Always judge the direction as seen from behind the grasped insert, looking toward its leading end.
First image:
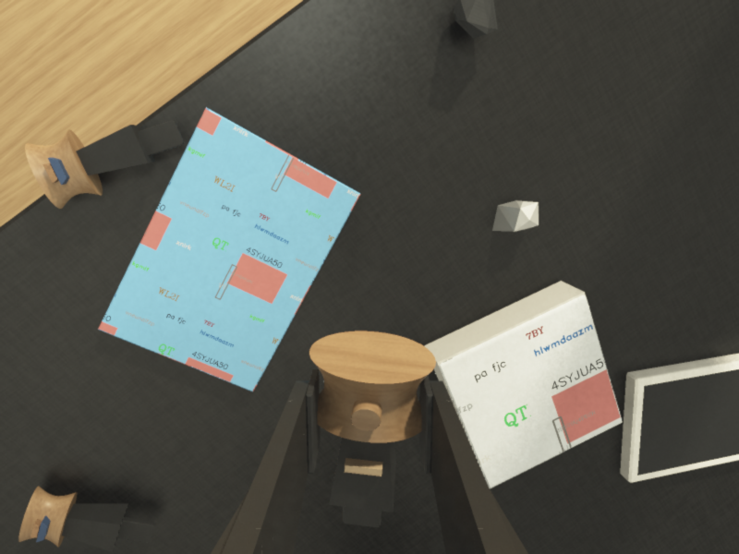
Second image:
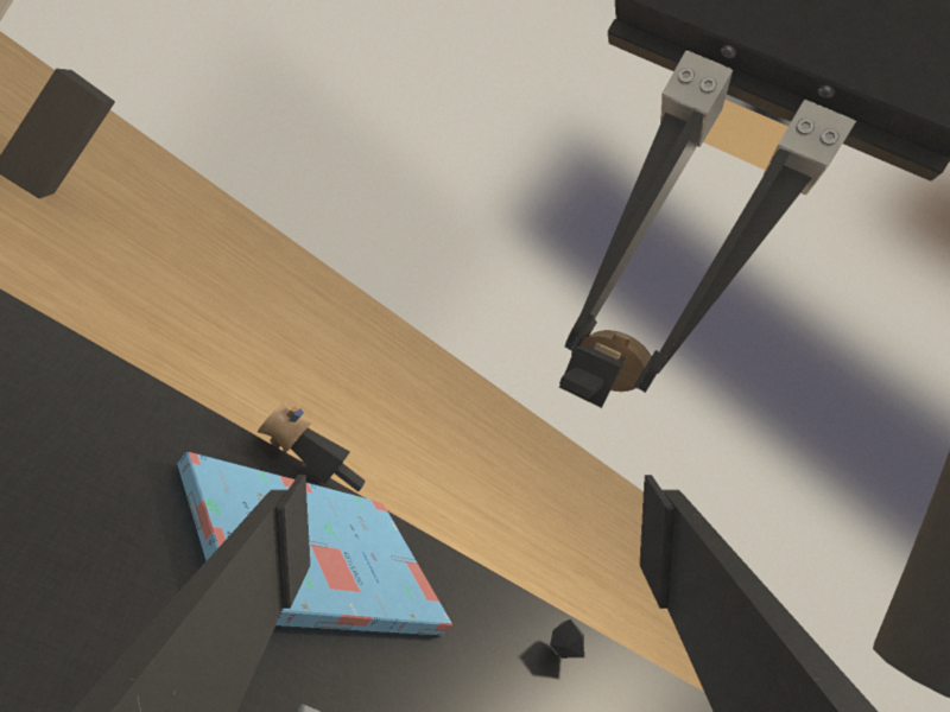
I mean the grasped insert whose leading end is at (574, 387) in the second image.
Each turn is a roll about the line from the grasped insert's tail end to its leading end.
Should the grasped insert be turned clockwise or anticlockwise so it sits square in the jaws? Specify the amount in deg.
Anticlockwise, 6 degrees
